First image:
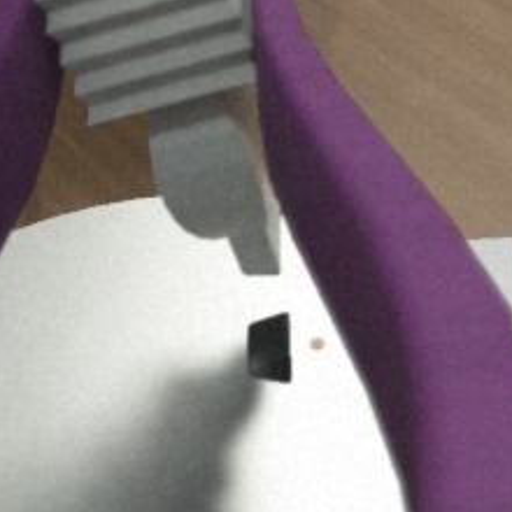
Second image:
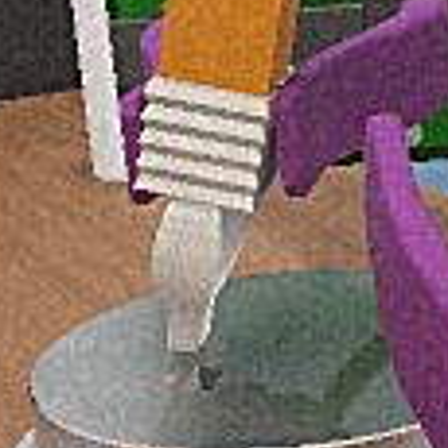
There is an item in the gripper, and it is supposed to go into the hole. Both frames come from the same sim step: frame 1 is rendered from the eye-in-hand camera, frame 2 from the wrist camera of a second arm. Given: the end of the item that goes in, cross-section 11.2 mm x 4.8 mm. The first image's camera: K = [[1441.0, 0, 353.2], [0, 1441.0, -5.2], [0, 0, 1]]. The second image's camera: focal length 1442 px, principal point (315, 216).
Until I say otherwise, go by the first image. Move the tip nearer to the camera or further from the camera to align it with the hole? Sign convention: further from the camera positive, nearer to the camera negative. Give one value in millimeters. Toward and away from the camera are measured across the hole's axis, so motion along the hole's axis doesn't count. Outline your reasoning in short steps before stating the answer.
The first image: tip at (262, 251), hole at (269, 347)
The second image: tip at (189, 338), hole at (202, 379)
Let g be the gap along the axis, d the offset away from the first image's camera, and s the offset to the right in the first image
s ≈ -0.1 mm
In the first image it looks 10.5 mm out along the axis: 0.71 g + 0.7 d = 10.5
In the second image it looks 6.7 mm out along the axis: 0.93 g - 0.35 d + 0.09 s = 6.7
Solving: g = 9.3 mm, d = 5.6 mm
Final answer: -5.6

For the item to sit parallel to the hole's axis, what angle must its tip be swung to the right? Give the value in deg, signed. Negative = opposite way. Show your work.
Tip at (262, 251)
30 mm back along its center line: (173, 24)
If it were straight, that would be at (247, 23)
The difference has a component of 74.4 px to the left
At about 9.93 px/mm, that's 74.4 / 9.93 = 7.5 mm
Its rear end leans asin(7.5 / 30) = 14° that way, so its tip points to the right
Final answer: -14

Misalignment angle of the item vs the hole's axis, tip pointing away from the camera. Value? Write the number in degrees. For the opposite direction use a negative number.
-5

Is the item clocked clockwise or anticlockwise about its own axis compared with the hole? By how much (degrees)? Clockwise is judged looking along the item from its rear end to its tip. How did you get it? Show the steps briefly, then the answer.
Across its tip, its midline runs from (243, 256) to (281, 246)
Matched to the hole, that would run from (243, 256) to (281, 246)
So it's rolled about 0°
Final answer: 0°
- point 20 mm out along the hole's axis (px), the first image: (260, 207)
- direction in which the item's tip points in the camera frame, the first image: [0.27, 0.85, 0.45]
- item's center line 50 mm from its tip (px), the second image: (231, 29)
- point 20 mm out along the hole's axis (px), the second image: (188, 261)
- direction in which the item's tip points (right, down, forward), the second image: [-0.15, 0.92, 0.36]
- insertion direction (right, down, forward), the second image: [0.09, 0.96, 0.26]
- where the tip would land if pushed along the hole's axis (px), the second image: (196, 392)
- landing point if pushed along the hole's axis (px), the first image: (266, 312)

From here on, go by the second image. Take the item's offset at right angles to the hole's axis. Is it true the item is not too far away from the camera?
Yes

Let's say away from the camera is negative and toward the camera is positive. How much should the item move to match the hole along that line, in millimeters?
-5.4 mm
